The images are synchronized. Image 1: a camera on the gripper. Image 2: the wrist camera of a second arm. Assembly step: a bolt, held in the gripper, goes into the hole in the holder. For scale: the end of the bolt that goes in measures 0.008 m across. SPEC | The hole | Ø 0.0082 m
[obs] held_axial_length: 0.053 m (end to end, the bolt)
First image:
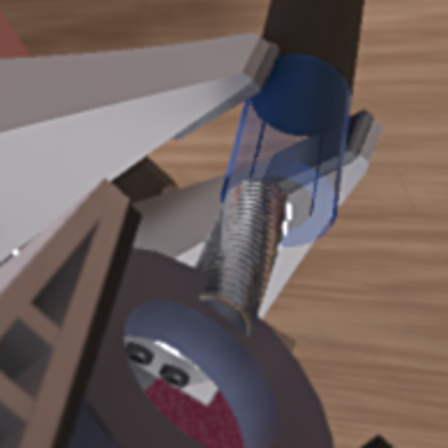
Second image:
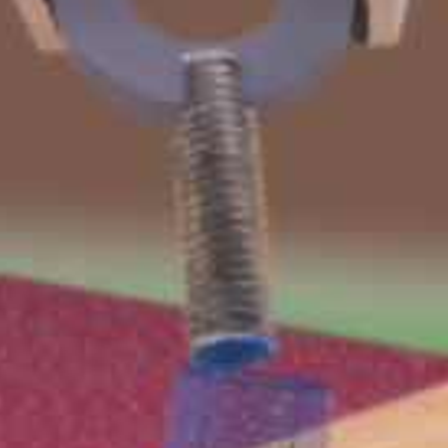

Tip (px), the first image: [257, 207]
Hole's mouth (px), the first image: [279, 203]
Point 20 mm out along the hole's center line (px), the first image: [254, 332]
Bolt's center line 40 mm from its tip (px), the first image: [182, 403]
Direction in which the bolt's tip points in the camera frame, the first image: [0.11, -0.24, 0.96]
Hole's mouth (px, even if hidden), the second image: [255, 379]
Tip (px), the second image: [232, 353]
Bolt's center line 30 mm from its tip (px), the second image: [209, 61]
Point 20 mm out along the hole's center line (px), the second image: [283, 160]
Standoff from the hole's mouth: 2.0 mm
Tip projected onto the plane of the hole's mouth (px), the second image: [229, 375]
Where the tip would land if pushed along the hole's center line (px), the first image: [259, 196]
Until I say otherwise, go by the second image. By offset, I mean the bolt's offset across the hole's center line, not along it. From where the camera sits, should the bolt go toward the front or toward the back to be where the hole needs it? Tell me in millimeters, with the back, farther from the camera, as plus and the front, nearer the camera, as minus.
+0.7 mm
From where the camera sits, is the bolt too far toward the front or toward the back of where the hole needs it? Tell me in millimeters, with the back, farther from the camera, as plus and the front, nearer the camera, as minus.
-0.7 mm
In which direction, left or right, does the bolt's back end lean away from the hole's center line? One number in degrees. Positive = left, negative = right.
+11
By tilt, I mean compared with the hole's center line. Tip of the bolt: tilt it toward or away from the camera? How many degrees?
Away, 14°
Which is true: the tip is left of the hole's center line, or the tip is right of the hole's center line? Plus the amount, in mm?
Left, 2.3 mm
